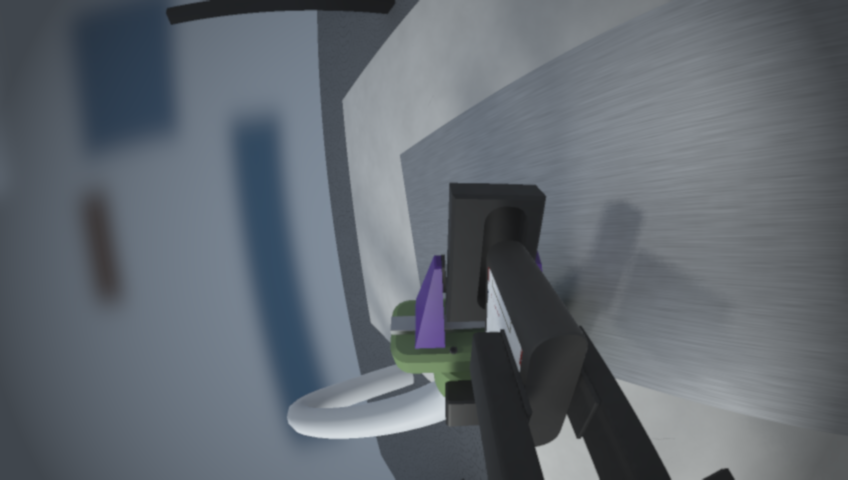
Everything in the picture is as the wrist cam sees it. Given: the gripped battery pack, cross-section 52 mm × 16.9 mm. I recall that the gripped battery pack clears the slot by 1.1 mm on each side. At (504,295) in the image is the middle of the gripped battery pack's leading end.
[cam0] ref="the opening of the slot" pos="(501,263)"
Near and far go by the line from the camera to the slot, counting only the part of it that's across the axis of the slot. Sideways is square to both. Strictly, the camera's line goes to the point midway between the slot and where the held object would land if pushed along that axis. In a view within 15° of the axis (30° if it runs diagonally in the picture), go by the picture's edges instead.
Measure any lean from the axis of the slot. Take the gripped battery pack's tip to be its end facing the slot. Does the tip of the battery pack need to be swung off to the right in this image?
Yes.
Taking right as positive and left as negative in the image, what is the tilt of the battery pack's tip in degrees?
-3.0°
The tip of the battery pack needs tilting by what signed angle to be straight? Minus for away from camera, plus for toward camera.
+5.5°
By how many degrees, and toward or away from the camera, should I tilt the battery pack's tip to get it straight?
5.5 degrees, toward the camera.
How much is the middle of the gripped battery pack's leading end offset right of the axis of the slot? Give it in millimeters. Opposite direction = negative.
-3.4
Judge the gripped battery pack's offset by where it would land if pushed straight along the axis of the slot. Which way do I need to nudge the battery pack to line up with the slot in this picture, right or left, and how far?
Right, 3.4 mm
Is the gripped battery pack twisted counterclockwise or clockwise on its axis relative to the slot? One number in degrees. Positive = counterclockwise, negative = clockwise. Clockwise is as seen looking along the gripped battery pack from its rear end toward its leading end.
+3.8
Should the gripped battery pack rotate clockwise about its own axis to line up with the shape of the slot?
Yes
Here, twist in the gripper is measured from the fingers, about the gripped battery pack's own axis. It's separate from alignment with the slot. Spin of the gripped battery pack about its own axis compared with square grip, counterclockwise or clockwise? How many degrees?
3.8 deg counterclockwise
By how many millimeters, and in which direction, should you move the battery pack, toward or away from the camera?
10.1 mm toward the camera
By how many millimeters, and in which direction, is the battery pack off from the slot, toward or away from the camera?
10.1 mm away from the camera
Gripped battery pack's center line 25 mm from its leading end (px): (519,330)
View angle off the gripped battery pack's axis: 34.8 deg
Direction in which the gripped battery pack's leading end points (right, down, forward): [-0.02, -0.40, 0.92]
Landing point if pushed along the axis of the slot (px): (500,283)
